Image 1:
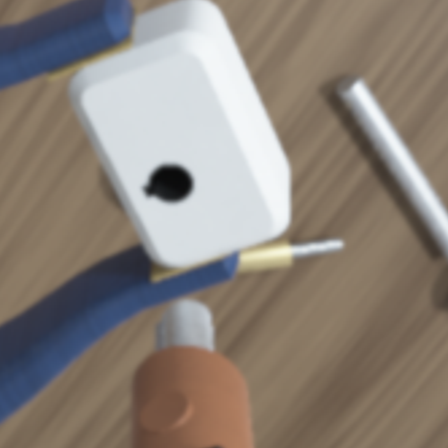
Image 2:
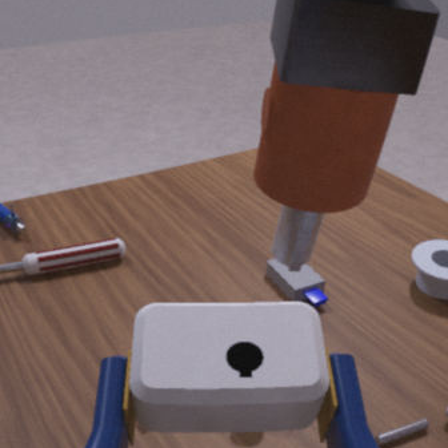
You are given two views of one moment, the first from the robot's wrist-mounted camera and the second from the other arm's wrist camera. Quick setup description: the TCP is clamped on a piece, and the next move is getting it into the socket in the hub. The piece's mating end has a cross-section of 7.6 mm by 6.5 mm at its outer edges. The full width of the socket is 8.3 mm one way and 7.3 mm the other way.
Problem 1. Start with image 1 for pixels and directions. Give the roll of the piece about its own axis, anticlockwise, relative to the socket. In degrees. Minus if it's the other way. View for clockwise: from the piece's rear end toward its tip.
-0.7
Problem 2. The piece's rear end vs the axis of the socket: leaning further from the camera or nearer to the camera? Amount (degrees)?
3.2° further
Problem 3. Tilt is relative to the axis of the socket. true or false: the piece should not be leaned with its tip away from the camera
false
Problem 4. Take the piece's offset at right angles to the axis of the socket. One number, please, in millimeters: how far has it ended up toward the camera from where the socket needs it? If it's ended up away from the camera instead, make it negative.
-4.0 mm
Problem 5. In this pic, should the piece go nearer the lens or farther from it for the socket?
Nearer
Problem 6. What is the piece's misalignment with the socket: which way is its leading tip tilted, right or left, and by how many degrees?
Left, 5.9 degrees
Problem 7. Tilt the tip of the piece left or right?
Right
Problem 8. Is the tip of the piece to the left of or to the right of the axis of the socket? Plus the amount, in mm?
4.7 mm right
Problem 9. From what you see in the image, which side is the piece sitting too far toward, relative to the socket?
The right
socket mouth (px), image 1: (171, 183)
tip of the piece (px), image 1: (186, 317)
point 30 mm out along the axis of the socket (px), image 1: (153, 295)
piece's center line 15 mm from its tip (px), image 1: (189, 394)
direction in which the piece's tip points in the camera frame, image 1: [0.04, -0.51, 0.86]
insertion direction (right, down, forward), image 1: [0.13, -0.46, 0.88]
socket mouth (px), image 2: (244, 356)
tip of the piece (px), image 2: (291, 253)
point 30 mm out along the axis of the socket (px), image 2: (256, 258)
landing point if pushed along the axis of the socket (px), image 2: (273, 346)
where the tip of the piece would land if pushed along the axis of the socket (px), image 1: (198, 209)
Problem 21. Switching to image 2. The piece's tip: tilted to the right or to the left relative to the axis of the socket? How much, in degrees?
4.8° left
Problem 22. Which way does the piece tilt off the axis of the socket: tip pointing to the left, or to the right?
left
